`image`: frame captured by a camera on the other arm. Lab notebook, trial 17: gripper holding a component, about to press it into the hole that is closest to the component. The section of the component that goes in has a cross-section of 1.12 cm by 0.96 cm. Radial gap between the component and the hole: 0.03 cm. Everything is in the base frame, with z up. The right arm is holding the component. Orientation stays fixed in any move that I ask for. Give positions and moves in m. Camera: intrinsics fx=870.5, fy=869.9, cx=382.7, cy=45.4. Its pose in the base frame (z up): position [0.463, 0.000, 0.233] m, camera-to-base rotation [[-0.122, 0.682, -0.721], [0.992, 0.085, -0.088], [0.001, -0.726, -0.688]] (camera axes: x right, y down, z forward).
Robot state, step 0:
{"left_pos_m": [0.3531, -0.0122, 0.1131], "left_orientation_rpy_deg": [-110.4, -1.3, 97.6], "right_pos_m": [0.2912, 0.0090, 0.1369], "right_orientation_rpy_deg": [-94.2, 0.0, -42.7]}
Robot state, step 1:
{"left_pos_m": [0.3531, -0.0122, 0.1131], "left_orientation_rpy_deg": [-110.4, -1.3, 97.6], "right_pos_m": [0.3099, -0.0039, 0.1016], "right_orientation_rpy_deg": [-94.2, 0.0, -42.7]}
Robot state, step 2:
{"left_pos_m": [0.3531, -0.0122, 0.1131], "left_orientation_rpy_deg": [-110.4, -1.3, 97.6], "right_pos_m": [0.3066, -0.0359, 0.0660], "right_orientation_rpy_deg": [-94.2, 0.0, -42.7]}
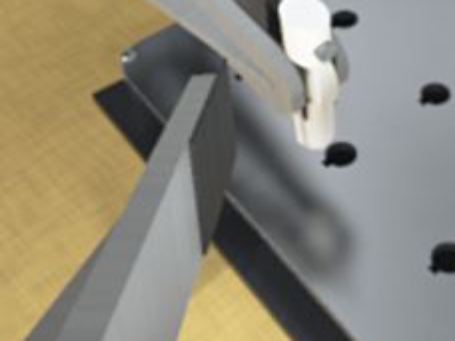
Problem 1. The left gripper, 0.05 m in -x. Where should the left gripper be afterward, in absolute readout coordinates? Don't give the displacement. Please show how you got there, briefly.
Now at [0.3531, -0.0122, 0.1131]
Move by [-0.0500, 0.0000, 0.0000]
x: 0.3531 - 0.0500 = 0.3031
y: -0.0122 + 0.0000 = -0.0122
z: 0.1131 + 0.0000 = 0.1131
Final answer: [0.3031, -0.0122, 0.1131]
